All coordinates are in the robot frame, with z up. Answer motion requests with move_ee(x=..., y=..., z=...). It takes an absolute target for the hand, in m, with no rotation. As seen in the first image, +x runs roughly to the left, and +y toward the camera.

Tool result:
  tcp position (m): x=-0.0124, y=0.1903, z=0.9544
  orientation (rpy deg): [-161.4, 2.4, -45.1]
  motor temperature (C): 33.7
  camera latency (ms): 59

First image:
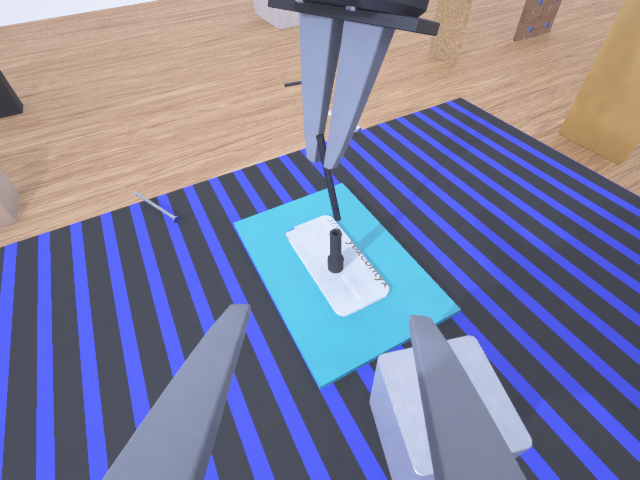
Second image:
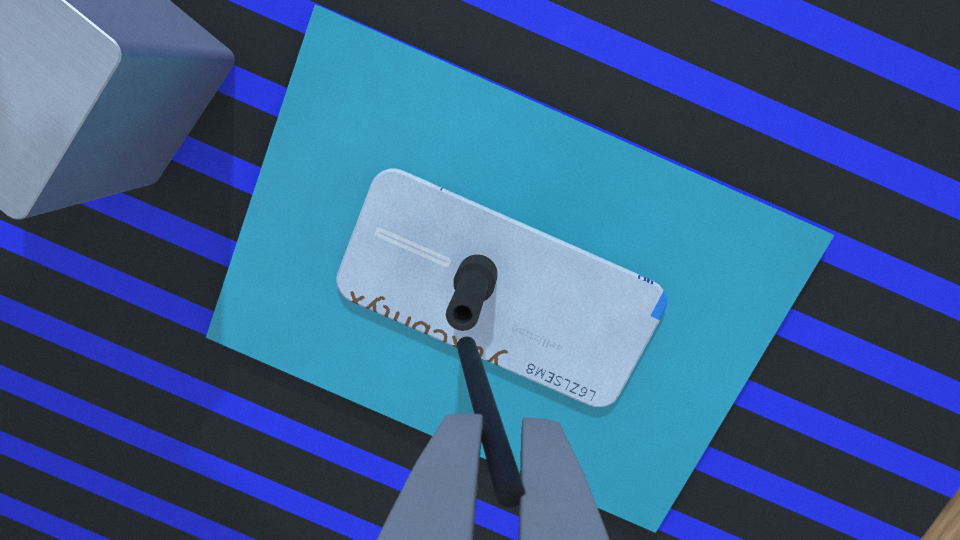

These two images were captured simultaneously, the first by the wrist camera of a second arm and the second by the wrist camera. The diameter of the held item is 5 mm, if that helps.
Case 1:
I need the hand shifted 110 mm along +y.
move_ee(x=-0.0124, y=0.3003, z=0.9544)

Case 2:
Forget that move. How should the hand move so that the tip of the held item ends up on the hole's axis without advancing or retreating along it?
move_ee(x=-0.0105, y=0.1956, z=0.9544)
